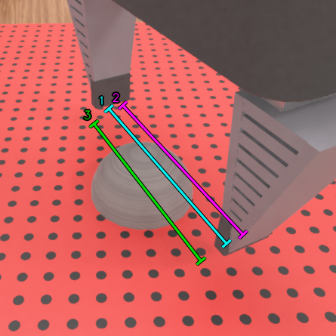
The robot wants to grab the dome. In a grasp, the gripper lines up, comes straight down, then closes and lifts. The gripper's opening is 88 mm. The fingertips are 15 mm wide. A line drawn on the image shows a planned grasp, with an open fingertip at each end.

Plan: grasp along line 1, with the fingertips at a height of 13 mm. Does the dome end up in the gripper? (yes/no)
no
